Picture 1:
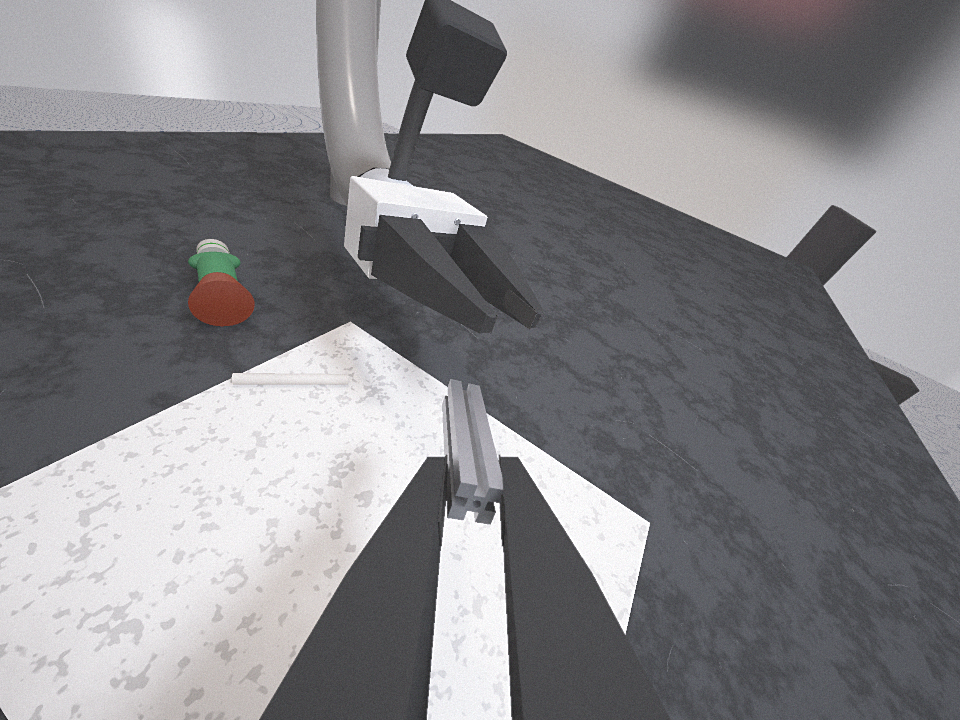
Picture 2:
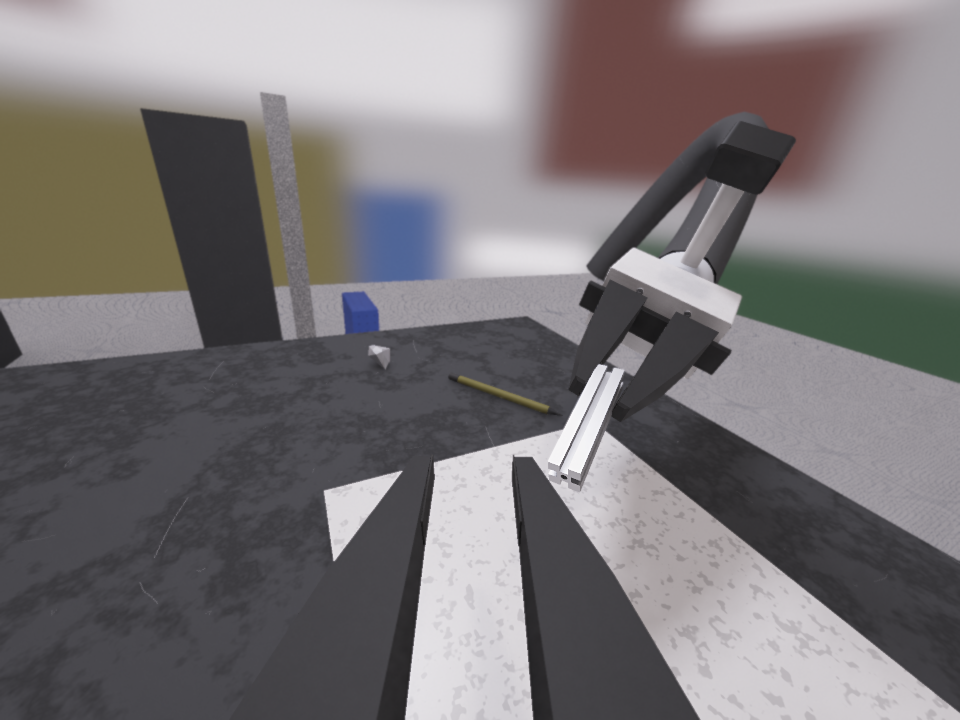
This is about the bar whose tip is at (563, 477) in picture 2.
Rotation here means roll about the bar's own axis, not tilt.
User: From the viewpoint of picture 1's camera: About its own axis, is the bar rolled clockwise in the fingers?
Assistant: Yes
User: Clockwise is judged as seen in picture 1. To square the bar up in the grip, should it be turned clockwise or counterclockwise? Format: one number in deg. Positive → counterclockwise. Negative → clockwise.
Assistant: 18
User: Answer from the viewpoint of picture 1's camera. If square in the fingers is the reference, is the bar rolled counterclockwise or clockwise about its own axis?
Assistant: Clockwise
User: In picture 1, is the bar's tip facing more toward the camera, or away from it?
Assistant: Away
